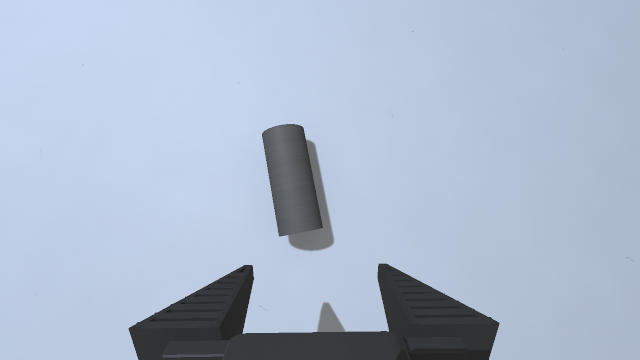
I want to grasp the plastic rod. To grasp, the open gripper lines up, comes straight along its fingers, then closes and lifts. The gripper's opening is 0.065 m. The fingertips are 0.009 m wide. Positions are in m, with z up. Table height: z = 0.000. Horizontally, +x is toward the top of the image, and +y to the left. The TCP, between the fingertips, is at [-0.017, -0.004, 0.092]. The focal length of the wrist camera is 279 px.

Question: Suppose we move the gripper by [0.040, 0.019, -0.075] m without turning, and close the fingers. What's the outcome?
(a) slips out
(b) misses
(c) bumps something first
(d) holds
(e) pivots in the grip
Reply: d

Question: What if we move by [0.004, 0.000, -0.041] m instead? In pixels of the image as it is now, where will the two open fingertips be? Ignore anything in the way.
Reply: [266, 256] and [364, 255]

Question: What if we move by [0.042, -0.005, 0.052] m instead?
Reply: [241, 174] and [420, 173]

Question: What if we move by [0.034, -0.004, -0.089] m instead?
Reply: [282, 214] and [358, 213]

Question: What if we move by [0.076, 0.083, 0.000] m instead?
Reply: [109, 131] and [226, 131]

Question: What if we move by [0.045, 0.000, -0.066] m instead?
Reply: [274, 198] and [357, 198]

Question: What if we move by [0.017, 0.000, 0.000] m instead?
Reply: [254, 238] and [376, 237]

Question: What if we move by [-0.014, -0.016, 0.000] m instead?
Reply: [283, 299] and [409, 297]

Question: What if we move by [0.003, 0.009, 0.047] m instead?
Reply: [200, 283] and [382, 281]
